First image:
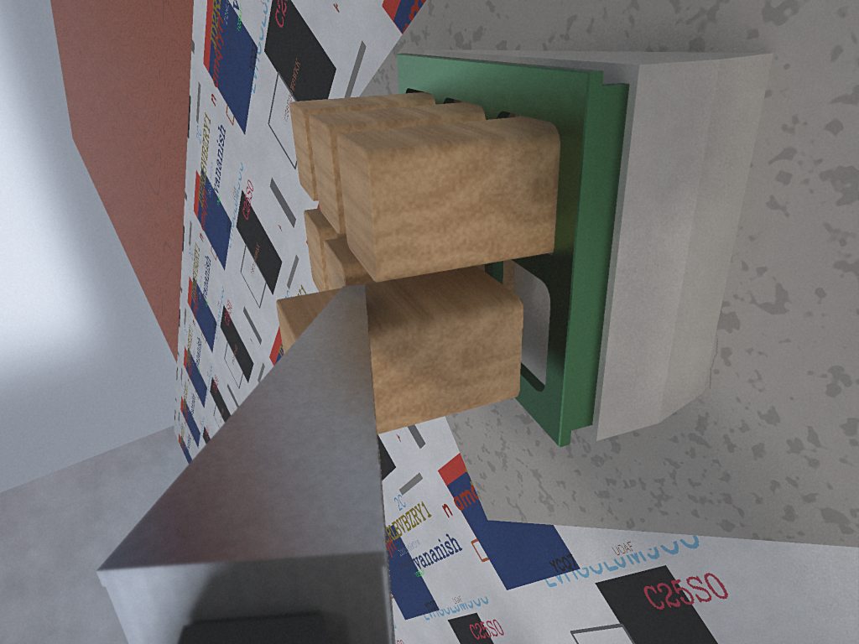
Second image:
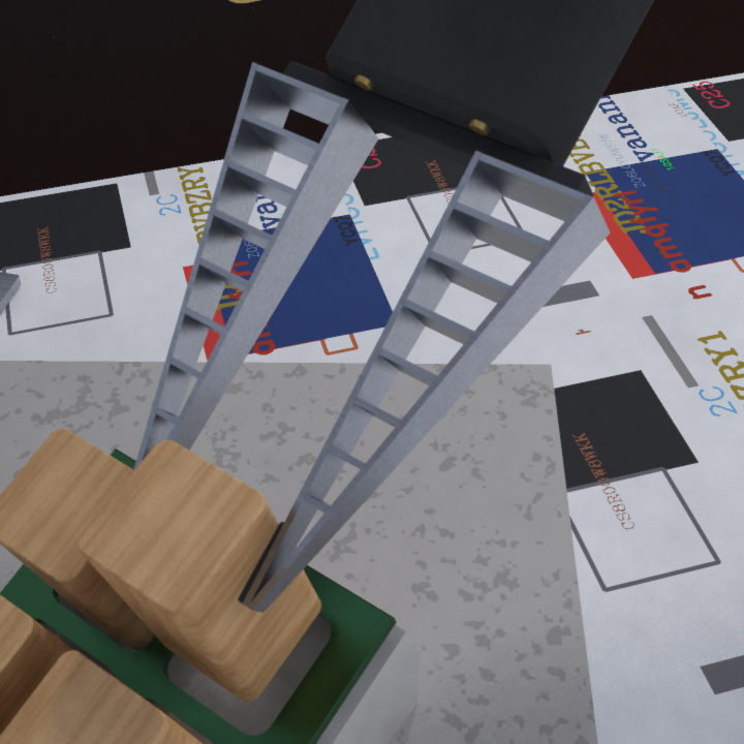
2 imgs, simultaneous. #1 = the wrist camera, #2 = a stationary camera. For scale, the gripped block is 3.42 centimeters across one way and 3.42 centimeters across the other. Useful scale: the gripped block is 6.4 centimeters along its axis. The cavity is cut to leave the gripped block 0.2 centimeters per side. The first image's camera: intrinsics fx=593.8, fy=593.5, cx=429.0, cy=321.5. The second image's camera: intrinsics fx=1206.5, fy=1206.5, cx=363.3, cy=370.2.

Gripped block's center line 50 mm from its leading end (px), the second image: (188, 546)
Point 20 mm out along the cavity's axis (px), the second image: (225, 625)
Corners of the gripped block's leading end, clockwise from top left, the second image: (233, 544), (326, 602), (251, 707), (157, 641)
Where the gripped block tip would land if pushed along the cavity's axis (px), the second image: (252, 634)
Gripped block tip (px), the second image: (241, 622)
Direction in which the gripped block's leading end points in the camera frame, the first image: [0.92, -0.20, 0.34]
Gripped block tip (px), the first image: (494, 328)

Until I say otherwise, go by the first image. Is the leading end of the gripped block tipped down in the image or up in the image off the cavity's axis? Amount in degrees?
Up, 1°

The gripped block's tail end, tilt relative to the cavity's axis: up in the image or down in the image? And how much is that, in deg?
Down, 1°
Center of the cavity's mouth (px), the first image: (517, 319)
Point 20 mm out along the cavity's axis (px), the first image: (461, 331)
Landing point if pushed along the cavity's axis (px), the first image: (523, 322)
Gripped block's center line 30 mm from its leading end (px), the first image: (406, 348)

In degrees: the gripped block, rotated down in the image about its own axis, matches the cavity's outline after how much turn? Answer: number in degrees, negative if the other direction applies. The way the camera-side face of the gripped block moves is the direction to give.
0

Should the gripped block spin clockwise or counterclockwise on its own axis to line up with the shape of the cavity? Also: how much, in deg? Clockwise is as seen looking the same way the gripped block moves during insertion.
0°

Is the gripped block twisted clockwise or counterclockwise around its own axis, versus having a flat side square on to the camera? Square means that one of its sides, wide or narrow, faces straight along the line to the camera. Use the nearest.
Clockwise
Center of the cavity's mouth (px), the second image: (246, 648)
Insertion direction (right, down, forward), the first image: [0.94, -0.18, 0.30]

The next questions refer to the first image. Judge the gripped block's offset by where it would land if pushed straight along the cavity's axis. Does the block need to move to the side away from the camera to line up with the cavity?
Yes

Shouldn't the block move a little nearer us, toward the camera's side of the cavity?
No
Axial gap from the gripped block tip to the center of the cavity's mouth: 10.5 mm

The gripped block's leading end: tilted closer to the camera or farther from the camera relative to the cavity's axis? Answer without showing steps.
Farther

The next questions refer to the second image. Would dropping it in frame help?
Yes

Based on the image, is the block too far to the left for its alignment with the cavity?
No

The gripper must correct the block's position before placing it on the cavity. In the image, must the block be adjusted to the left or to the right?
To the left
